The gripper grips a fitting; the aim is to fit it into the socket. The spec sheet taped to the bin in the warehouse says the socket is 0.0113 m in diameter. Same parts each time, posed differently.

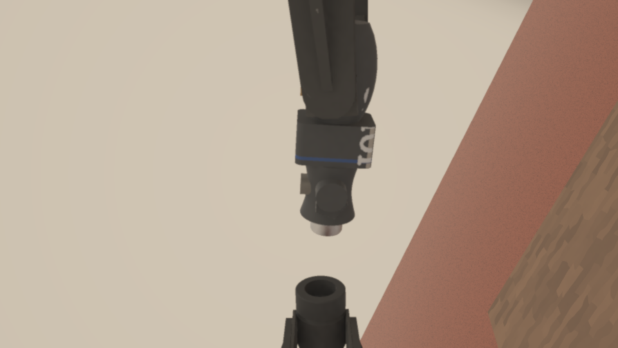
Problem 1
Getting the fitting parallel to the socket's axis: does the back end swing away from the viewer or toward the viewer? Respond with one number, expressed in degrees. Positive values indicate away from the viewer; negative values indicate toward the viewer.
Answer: +5
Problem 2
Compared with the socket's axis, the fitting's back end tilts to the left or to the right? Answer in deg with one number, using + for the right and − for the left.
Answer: +5
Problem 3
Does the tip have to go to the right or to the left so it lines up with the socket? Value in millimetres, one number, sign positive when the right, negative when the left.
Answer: -2.4
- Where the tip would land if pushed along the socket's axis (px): (326, 282)
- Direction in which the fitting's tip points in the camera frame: [-0.06, 0.92, 0.39]

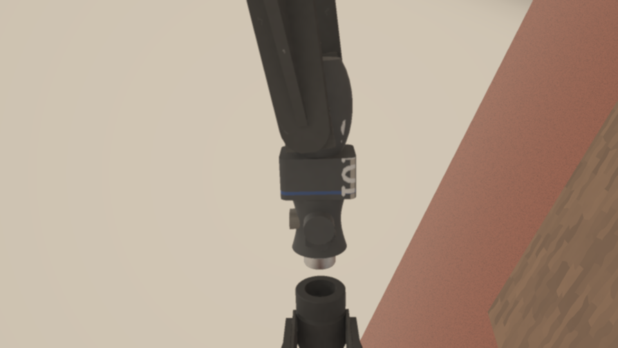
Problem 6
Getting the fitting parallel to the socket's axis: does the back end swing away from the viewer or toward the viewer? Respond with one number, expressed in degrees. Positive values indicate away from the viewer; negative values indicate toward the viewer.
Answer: 0
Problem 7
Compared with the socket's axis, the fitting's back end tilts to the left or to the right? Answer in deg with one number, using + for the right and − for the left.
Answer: 0
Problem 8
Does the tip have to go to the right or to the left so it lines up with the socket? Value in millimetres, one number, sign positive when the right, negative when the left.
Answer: 0.0
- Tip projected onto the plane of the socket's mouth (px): (320, 287)
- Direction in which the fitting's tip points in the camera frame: [0.03, 0.95, 0.31]

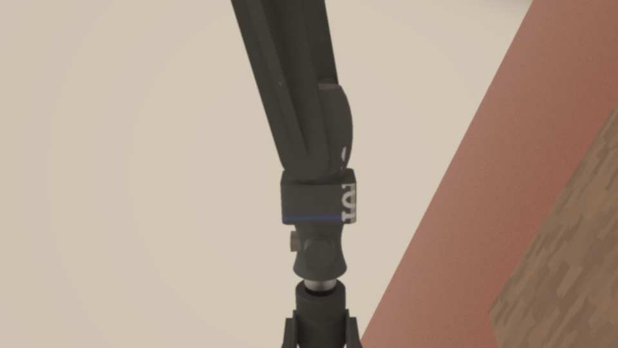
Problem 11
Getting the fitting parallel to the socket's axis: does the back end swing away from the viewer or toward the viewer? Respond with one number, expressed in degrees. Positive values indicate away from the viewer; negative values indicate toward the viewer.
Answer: 0
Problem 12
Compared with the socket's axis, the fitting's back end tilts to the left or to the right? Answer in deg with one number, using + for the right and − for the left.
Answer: 0
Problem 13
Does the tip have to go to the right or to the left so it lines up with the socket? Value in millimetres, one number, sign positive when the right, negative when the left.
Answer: 0.0
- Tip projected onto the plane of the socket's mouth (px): (320, 288)
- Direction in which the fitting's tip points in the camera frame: [0.02, 0.95, 0.32]
